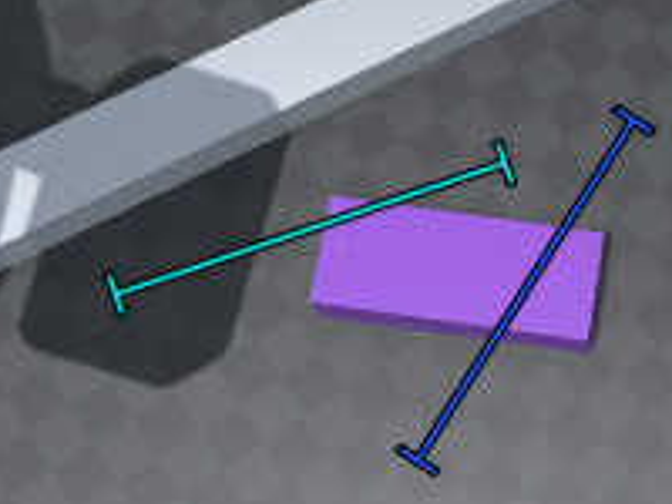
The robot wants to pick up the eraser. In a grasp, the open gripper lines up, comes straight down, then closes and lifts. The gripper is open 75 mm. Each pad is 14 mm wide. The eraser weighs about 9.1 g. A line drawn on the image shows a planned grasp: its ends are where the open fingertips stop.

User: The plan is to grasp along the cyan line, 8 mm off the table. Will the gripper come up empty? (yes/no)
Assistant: yes
